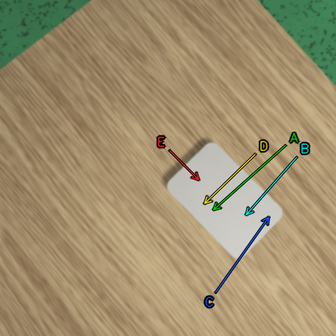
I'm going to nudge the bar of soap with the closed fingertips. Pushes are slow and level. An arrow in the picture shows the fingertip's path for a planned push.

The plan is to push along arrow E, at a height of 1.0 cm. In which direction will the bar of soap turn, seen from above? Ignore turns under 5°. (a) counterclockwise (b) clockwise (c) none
c
